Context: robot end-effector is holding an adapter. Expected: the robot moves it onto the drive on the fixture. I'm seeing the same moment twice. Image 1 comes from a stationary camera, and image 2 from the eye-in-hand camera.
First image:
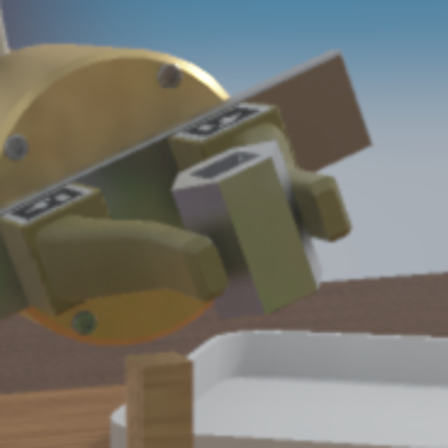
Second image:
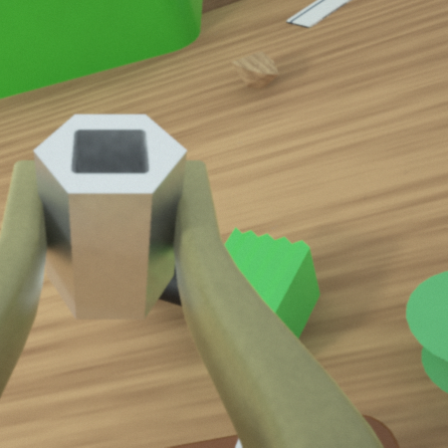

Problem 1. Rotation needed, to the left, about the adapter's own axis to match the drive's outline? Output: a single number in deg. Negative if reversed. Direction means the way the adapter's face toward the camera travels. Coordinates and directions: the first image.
0
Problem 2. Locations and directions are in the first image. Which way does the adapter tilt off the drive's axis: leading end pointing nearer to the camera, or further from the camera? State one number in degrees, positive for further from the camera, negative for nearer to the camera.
7
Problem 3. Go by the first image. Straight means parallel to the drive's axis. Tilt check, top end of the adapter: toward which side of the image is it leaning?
Left
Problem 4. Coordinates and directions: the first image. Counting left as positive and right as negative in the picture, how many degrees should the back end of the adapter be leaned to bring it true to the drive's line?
-20°
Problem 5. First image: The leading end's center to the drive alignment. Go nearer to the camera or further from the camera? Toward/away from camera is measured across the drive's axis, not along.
Further
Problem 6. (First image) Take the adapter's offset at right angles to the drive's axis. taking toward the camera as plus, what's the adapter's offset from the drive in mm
+2.1 mm
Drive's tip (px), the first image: [159, 358]
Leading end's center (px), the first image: [271, 296]
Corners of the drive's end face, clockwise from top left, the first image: [124, 355], [175, 351], [194, 361], [143, 366]
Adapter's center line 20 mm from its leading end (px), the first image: [233, 190]
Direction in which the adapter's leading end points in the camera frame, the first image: [0.39, 0.88, 0.28]
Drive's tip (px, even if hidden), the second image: [240, 341]
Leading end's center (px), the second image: [110, 276]
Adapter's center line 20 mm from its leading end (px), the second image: [110, 178]
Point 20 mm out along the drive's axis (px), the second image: [207, 253]
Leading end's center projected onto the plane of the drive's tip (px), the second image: [133, 319]
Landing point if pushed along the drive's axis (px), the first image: [270, 360]
